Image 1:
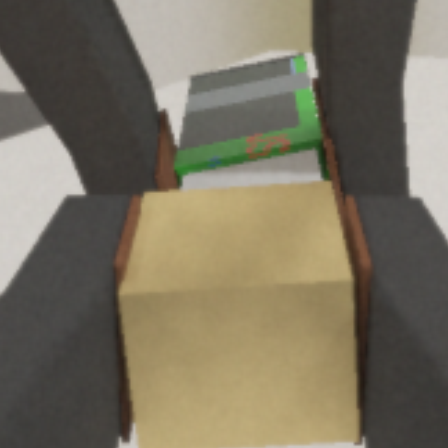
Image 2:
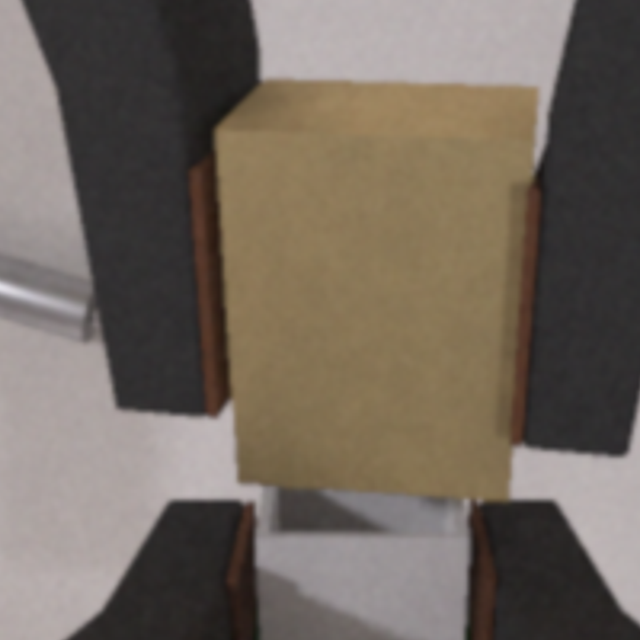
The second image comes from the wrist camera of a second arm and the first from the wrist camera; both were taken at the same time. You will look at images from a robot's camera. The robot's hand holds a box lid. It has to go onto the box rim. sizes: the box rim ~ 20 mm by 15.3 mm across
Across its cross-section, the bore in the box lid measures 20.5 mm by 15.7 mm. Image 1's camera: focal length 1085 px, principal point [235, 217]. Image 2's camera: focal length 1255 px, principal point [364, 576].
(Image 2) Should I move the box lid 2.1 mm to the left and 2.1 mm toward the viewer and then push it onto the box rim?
Not yet. That move goes the wrong way. Twist the box lid 7.7° anticlockwise, as seen from its rear end. Move the box lid 2.1 mm to the left and 2.1 mm away from the viewer. Then slide it straight on.
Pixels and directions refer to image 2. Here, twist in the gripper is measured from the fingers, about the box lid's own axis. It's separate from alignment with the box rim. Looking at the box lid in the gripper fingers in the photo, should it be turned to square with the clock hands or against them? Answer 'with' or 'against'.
with
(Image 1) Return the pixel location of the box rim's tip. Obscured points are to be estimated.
[260, 246]
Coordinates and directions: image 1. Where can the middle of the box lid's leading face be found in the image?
[242, 254]
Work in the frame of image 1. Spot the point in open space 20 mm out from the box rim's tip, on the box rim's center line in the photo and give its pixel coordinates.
[263, 310]
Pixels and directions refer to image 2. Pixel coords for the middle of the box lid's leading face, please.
[384, 445]
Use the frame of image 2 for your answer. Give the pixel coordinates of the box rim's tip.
[362, 498]
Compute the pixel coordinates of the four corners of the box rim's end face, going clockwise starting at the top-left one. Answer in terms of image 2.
[265, 462], [458, 462], [469, 538], [255, 538]
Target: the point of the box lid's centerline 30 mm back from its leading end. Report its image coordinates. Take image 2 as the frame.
[388, 113]
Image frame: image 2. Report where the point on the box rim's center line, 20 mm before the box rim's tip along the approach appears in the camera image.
[362, 303]
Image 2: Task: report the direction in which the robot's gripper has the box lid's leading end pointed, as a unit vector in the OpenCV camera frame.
[0.00, 0.84, 0.54]
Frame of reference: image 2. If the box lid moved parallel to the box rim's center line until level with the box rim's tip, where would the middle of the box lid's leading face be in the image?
[384, 509]
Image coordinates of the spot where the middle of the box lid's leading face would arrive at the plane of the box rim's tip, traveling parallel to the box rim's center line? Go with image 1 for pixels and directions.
[242, 234]
